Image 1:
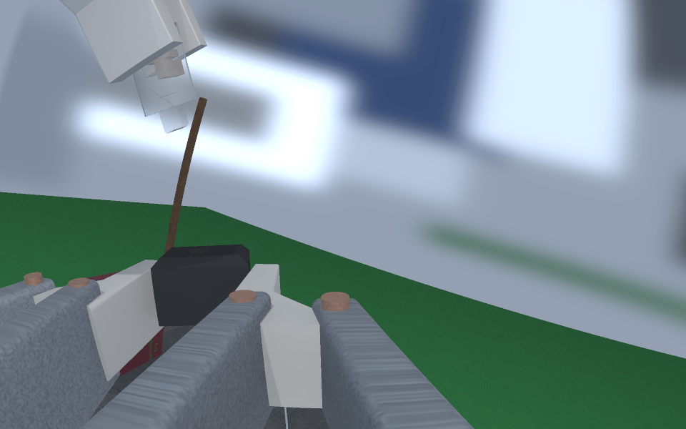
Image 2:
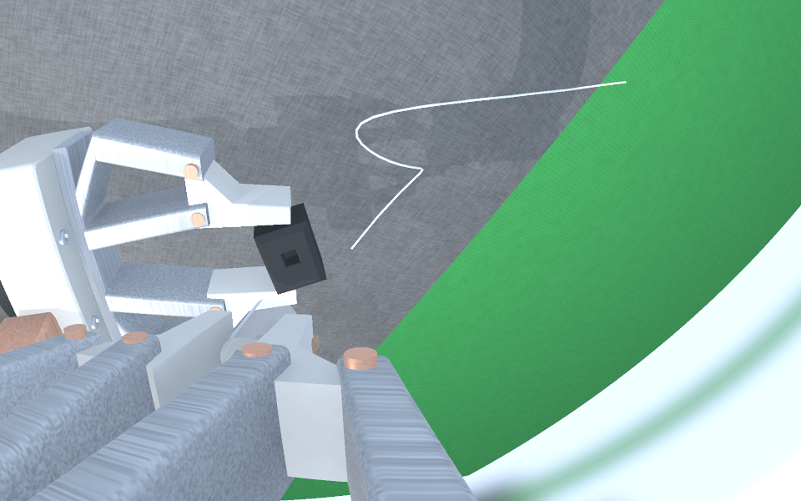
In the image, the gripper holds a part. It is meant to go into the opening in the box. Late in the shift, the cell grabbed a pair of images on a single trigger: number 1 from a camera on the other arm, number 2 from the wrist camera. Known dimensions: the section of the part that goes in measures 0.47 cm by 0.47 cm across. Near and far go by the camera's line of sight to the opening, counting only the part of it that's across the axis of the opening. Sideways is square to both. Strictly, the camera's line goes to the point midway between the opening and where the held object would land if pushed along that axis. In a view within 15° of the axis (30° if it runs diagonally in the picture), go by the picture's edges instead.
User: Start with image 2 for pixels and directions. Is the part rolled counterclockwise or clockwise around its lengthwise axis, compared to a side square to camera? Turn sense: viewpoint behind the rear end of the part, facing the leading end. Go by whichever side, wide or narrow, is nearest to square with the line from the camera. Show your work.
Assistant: Across its leading end, its midline runs from (274, 311) to (289, 312)
Square to the camera, that would run from (275, 307) to (288, 316)
So it's rolled about 36° counterclockwise
=> Counterclockwise

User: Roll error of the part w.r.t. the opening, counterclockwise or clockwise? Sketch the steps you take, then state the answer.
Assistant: Across its leading end, its midline runs from (274, 311) to (289, 312)
Matched to the opening, that would run from (274, 312) to (289, 310)
So it's rolled about 12° clockwise
=> Clockwise

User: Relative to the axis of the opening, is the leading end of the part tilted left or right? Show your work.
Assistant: Leading end at (281, 311)
10 mm back along its center line: (269, 331)
If it were straight, that would be at (284, 338)
The difference has a component of 13.7 px left
At about 4.25 px/mm, that's 13.7 / 4.25 = 3.2 mm
Its rear end leans asin(3.2 / 10) = 19° that way, so its leading end points right
=> Right

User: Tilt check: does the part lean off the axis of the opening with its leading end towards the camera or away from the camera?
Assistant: Away

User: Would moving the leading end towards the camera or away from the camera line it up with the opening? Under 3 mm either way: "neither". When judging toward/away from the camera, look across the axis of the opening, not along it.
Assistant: neither

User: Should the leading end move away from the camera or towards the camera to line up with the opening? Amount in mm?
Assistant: 2.3 mm away
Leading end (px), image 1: (177, 129)
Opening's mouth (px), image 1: (197, 250)
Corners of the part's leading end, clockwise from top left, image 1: (166, 133), (173, 130), (187, 125), (182, 128)
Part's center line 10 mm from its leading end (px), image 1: (165, 89)
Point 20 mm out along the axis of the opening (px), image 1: (192, 169)
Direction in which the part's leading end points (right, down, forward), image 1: [0.20, 0.89, 0.42]
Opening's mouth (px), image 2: (290, 258)
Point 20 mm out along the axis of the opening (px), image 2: (295, 295)
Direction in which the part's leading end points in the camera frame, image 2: [0.04, -0.32, 0.95]
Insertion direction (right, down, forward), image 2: [-0.28, -0.49, 0.82]
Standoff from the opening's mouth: 29.4 mm
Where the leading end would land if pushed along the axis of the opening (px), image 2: (277, 253)
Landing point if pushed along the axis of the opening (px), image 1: (182, 254)

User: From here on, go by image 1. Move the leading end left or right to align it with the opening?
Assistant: Right
